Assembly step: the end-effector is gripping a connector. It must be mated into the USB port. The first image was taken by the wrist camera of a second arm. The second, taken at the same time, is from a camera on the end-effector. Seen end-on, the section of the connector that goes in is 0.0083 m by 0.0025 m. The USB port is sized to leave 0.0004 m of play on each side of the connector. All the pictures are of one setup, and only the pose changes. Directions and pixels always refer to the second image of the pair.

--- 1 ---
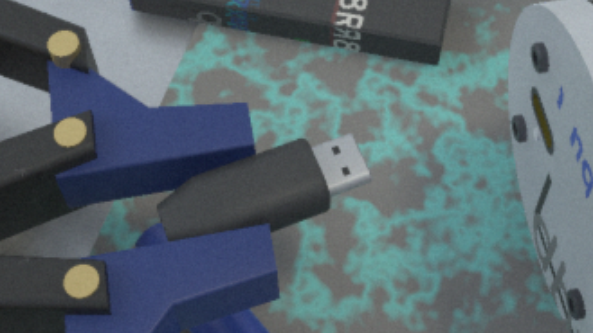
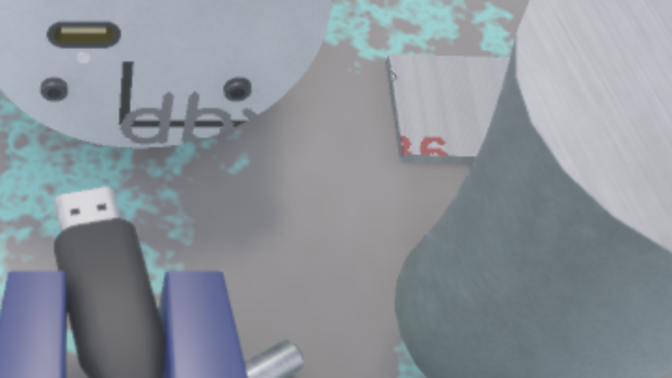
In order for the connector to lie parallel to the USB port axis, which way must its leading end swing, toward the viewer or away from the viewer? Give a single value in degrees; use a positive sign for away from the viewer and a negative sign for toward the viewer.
0
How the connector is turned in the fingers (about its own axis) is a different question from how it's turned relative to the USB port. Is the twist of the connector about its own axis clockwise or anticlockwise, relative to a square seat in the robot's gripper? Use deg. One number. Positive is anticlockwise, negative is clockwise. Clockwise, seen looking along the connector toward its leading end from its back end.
0
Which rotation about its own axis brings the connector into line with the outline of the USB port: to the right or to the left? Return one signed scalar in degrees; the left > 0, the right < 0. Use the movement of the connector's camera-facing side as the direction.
0
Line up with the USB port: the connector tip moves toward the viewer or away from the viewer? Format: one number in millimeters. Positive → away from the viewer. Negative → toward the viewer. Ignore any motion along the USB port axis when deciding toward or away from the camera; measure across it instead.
-2

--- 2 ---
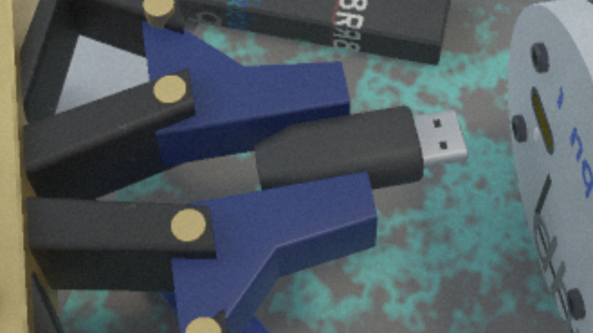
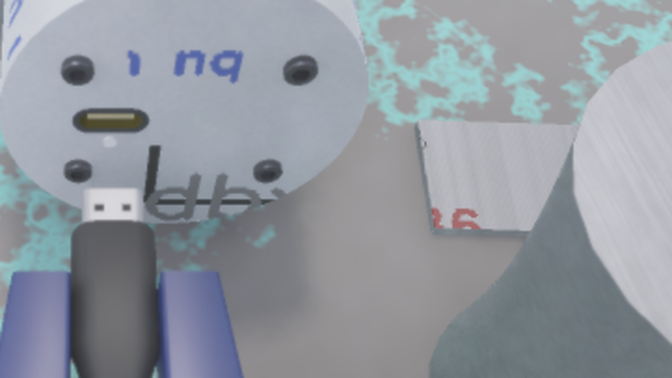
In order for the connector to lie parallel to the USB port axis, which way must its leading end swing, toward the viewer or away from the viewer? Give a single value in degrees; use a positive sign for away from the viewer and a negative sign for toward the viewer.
0
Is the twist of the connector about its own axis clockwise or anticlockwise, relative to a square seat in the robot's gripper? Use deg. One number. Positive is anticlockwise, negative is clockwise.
0
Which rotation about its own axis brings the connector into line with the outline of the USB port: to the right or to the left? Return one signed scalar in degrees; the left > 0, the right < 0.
0
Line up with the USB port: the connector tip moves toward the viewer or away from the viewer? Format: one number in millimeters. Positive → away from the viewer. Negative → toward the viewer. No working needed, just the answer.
0

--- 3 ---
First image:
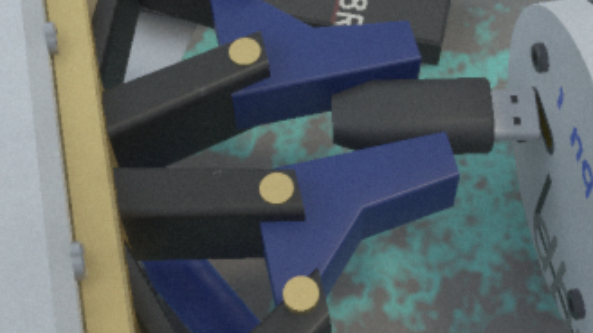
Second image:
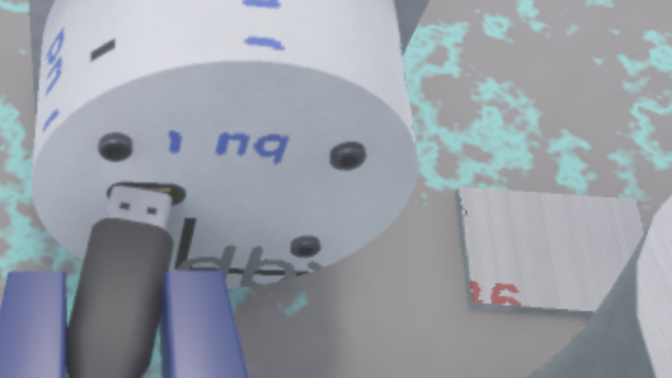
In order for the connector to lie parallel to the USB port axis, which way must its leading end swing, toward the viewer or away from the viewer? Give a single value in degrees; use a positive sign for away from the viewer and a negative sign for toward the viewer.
0
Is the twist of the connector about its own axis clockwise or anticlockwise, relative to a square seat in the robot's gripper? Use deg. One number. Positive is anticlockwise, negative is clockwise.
0
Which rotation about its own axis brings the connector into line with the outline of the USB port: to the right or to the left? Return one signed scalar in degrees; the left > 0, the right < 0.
0
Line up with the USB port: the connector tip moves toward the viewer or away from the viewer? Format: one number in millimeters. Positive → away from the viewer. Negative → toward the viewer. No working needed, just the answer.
+1

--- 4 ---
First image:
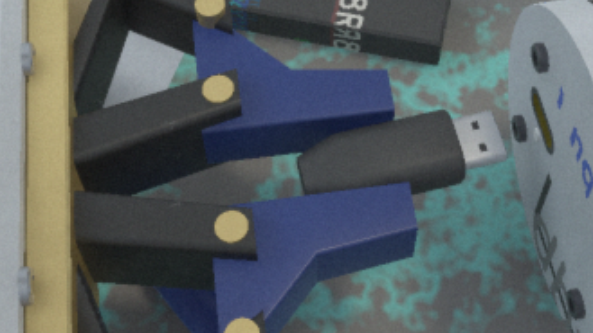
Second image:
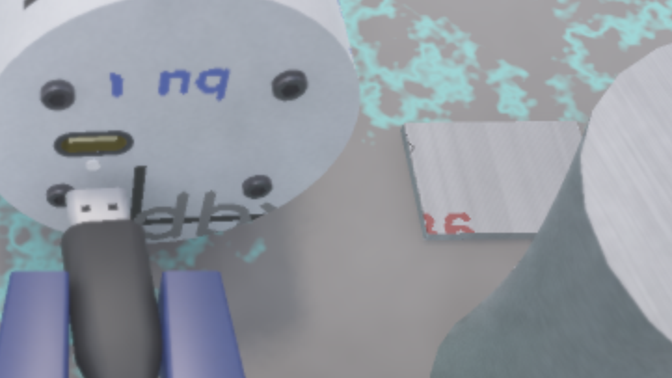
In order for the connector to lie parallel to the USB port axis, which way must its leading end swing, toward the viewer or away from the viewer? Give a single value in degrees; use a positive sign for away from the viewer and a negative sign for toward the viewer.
0
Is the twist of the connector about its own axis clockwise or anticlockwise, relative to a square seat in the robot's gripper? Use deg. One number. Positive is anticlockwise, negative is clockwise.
-3
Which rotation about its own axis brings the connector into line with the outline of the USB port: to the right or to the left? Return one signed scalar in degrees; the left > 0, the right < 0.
+3
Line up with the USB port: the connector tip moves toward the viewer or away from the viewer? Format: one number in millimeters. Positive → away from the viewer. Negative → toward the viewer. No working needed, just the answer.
-2
